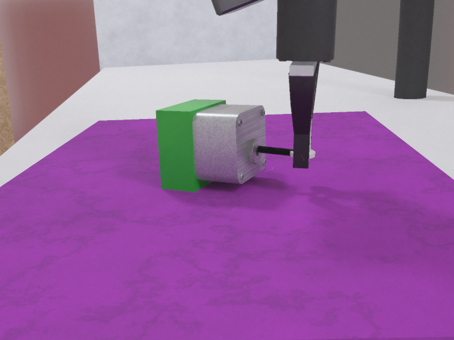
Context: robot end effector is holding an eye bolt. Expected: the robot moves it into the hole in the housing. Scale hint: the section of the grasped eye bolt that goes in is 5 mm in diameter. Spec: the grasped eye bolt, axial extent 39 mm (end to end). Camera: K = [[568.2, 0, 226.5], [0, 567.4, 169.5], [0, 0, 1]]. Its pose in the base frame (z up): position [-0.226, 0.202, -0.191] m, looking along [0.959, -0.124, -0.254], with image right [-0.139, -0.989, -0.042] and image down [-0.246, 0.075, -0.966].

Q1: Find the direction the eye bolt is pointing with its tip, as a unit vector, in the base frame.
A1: [0.51, 0.86, 0.06]
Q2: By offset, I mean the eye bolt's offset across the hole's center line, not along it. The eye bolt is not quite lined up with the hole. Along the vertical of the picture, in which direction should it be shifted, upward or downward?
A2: Downward
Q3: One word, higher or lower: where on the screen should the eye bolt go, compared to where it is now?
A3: lower
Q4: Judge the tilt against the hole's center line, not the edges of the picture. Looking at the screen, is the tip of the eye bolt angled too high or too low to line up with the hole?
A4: Too high
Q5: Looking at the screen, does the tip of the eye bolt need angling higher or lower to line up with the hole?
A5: Lower
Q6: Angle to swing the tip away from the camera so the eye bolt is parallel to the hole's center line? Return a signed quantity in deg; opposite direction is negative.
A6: +3
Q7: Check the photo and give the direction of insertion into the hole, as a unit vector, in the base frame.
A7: [0.55, 0.83, 0.00]
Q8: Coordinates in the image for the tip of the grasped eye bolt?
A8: (258, 149)
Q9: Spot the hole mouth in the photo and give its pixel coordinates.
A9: (257, 151)
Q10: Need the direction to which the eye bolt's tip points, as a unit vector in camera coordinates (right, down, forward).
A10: [-0.92, -0.12, 0.37]
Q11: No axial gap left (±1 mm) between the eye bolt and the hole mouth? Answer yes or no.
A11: Yes
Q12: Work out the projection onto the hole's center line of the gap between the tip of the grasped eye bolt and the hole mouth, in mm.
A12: 0.5 mm
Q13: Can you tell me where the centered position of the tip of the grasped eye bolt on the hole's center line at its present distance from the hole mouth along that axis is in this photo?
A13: (258, 151)
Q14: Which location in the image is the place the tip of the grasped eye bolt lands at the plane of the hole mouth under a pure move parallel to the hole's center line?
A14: (257, 148)
